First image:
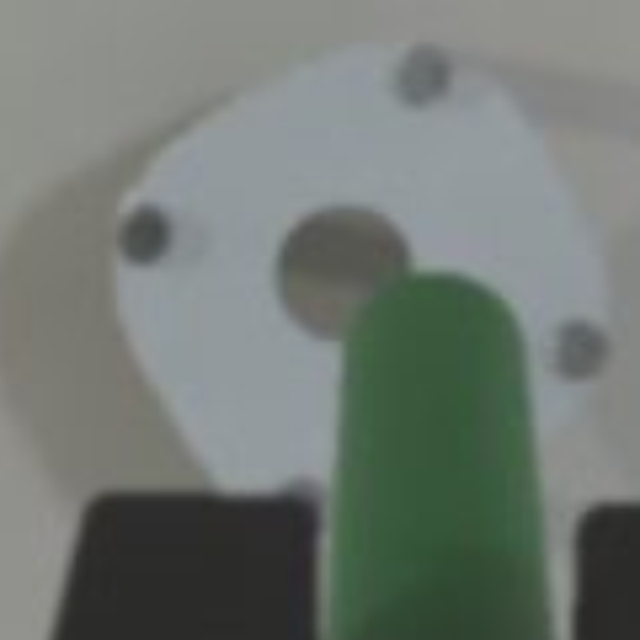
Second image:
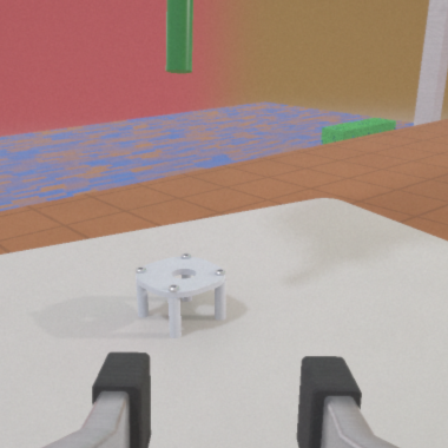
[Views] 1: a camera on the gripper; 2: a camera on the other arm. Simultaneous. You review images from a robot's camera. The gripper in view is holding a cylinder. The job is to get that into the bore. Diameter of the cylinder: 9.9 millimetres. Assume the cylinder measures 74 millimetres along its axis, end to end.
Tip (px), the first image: (434, 359)
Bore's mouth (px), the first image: (345, 274)
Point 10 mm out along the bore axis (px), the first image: (352, 287)
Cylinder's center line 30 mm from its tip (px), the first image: (438, 592)
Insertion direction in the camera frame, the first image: [-0.07, -0.04, 1.00]
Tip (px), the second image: (178, 71)
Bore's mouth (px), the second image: (183, 273)
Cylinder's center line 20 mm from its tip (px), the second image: (179, 14)
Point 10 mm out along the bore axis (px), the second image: (183, 252)
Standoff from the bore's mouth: 84 mm
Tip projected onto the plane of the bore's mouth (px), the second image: (185, 276)
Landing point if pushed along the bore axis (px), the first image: (343, 230)
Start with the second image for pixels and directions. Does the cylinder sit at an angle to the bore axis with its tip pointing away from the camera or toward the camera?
Toward
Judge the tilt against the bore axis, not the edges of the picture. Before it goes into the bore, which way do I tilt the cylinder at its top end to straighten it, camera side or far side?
Camera side
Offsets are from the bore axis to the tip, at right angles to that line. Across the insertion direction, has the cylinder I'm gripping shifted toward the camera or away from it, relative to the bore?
It has shifted toward the camera.
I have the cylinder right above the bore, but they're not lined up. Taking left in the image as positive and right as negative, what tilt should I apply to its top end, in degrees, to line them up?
3°
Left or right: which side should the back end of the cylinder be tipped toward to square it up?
Left
